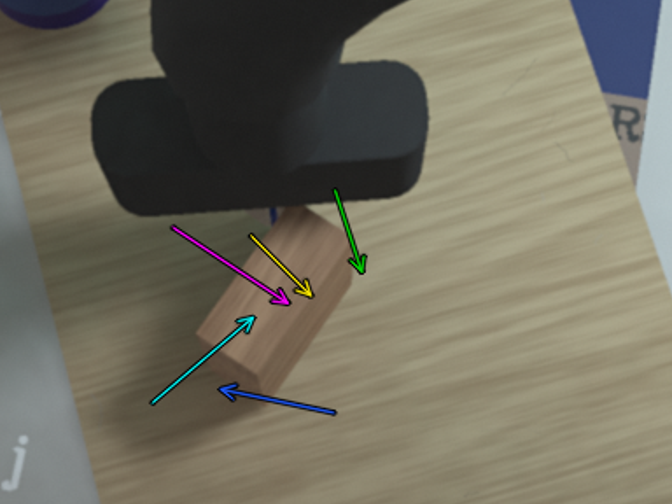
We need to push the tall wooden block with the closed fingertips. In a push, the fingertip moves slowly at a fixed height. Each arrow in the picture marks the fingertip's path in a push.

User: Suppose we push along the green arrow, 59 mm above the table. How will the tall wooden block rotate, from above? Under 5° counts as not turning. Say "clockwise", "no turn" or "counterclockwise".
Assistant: clockwise
